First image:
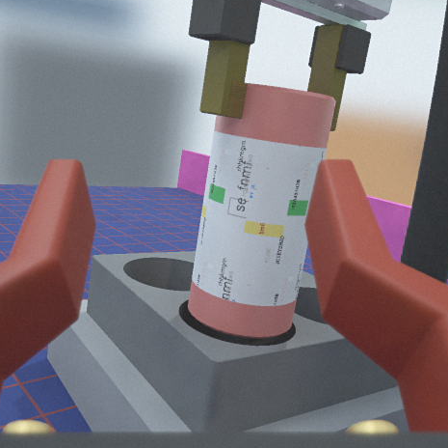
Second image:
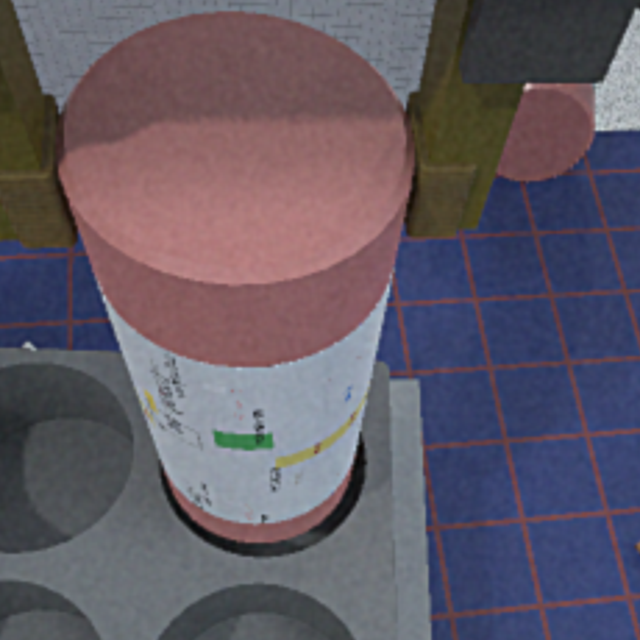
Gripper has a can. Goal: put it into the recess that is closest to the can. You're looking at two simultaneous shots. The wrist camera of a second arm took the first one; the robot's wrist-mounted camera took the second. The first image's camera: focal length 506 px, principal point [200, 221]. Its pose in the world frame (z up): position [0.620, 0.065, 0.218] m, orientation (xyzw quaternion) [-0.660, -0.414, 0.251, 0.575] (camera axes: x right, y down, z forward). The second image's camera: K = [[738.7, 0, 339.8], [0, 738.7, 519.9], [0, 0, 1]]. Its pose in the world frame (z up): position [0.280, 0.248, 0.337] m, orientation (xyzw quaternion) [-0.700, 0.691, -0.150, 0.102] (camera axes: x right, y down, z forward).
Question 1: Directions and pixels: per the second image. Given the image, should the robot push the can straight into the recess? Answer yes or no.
Yes. It's lined up and straight, so slide it straight in.
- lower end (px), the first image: [239, 315]
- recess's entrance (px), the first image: [237, 317]
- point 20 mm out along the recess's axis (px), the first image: [242, 287]
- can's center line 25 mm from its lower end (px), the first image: [245, 277]
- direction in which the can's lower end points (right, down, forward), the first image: [-0.14, 0.97, 0.22]
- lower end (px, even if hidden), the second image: [259, 457]
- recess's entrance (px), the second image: [264, 459]
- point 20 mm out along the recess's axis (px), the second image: [262, 433]
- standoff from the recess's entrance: 1.4 mm
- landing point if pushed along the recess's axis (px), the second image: [260, 459]
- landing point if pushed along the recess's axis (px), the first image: [238, 317]
